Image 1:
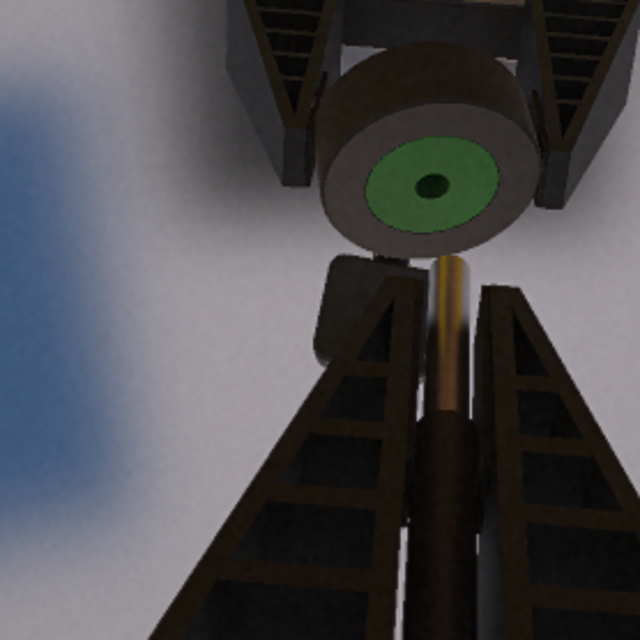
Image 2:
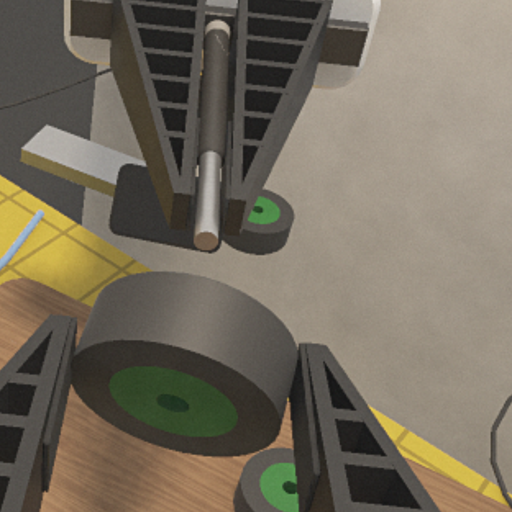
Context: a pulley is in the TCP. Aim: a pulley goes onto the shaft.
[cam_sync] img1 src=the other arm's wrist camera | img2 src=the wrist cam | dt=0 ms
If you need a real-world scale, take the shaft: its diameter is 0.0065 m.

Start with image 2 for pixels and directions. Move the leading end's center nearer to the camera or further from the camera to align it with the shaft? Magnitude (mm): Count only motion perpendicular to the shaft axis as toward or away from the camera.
16.9 mm further
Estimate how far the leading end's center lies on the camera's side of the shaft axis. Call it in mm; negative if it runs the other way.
+16.9
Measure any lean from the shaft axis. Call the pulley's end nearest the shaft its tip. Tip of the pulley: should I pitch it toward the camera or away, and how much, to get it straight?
Away, 12°
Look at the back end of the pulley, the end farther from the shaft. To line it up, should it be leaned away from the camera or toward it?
Toward it
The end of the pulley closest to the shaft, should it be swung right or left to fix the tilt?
It should be swung left.
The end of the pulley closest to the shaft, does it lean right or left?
It leans right.
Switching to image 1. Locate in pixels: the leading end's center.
[432, 186]
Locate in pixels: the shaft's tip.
[450, 271]
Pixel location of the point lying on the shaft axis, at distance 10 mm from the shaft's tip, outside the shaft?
[451, 236]
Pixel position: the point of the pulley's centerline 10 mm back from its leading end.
[425, 152]
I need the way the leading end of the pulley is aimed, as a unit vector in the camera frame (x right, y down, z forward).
[0.13, 0.78, -0.61]
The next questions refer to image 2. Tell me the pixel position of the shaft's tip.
[206, 241]
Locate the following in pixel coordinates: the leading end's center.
[194, 335]
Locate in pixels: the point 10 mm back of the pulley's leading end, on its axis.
[182, 374]
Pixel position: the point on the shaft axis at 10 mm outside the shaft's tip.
[204, 265]
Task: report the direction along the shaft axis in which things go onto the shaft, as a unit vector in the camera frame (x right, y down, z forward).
[0.09, -0.74, 0.67]
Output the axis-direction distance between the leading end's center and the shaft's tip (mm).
52.2
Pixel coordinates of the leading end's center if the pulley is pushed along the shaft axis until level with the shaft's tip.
[203, 189]
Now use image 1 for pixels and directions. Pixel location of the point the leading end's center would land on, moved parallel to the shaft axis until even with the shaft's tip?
[423, 350]
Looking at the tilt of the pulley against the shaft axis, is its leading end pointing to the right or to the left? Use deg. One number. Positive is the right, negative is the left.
+11
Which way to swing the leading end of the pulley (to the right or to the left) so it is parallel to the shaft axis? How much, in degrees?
11 degrees left
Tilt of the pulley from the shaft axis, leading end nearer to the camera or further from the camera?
Further
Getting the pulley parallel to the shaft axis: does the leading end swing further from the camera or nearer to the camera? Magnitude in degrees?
13 degrees nearer
